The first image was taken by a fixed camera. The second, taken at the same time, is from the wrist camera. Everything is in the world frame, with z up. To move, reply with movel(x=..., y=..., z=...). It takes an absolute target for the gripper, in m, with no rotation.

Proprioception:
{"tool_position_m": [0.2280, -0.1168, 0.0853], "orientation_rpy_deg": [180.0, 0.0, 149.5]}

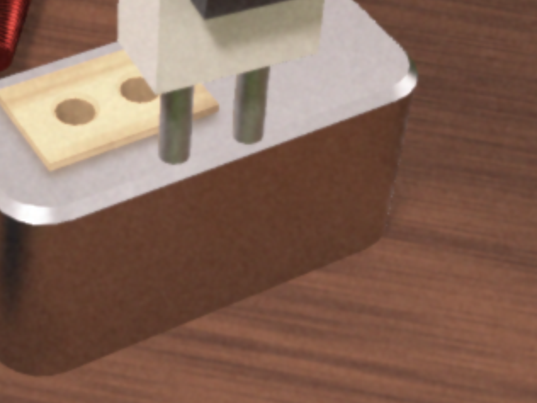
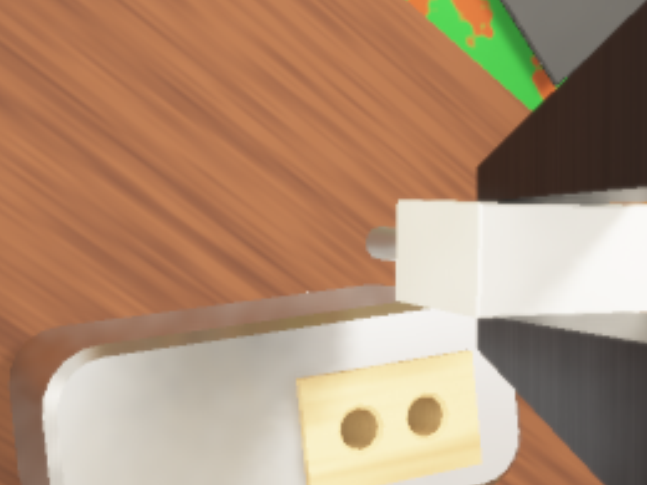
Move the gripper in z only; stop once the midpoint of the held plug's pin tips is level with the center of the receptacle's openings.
movel(x=0.2280, y=-0.1168, z=0.0711)
